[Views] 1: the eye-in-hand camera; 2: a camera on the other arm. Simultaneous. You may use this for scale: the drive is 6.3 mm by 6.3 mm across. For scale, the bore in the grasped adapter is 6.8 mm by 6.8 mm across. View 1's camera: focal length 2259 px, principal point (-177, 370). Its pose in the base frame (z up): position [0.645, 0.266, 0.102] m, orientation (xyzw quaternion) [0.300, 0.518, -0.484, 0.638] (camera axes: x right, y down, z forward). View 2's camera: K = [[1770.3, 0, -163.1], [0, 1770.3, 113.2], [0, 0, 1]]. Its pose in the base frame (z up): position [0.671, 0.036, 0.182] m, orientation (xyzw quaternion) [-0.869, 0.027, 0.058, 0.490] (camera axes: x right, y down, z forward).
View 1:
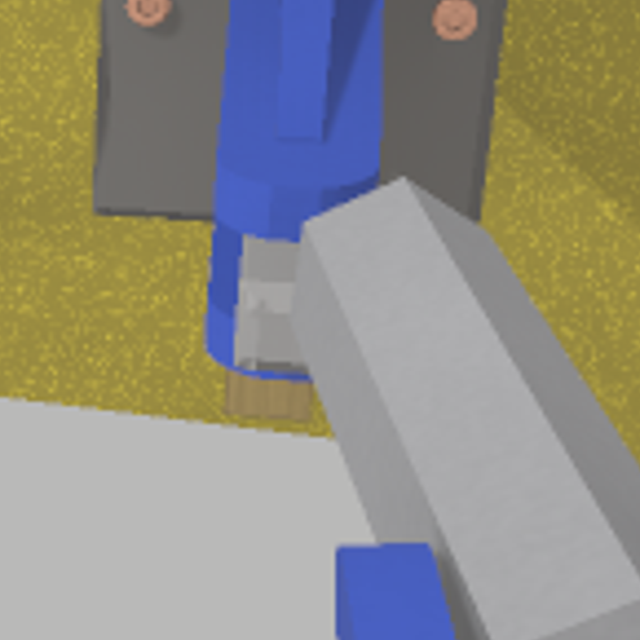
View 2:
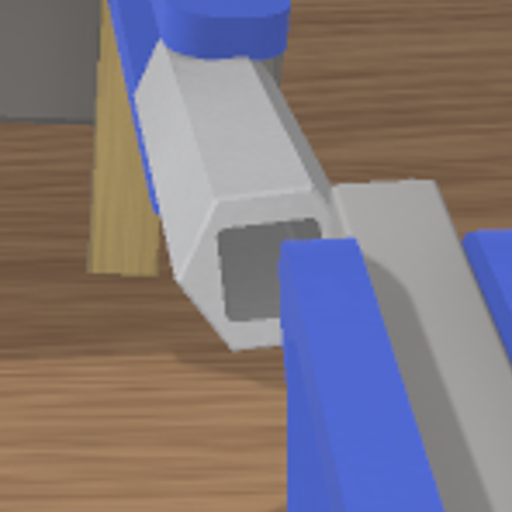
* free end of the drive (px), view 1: (285, 337)
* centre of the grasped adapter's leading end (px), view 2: (272, 270)
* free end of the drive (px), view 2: (379, 215)
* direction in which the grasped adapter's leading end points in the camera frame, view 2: [-0.10, 0.27, -0.96]
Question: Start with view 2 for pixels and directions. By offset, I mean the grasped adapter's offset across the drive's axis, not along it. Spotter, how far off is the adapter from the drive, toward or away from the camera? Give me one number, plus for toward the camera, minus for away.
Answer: -4.1 mm
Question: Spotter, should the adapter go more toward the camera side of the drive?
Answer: Yes
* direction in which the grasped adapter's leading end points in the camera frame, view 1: [0.03, -0.42, 0.91]
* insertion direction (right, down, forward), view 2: [-0.11, 0.43, -0.90]
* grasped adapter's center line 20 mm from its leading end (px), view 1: (461, 420)
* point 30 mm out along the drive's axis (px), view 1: (271, 584)
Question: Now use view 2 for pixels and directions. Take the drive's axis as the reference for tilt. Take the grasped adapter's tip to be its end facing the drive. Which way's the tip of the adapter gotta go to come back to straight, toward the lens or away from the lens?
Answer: Away
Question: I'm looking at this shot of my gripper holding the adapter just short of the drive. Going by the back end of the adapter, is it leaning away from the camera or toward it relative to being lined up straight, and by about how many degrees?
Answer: Away from the camera, 10°
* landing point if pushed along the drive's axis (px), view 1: (385, 252)
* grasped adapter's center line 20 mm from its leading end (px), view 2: (238, 180)
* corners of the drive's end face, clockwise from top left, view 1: (246, 298), (330, 304), (323, 377), (241, 371)
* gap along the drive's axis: 3.4 mm
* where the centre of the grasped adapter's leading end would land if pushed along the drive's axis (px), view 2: (278, 297)
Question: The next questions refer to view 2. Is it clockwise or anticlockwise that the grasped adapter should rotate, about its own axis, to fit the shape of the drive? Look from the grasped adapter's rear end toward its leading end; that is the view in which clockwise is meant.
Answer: anticlockwise
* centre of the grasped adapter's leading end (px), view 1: (386, 274)
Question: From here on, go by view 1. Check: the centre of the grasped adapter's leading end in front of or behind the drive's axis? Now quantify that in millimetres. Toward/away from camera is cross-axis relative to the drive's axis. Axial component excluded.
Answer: in front, 5.9 mm
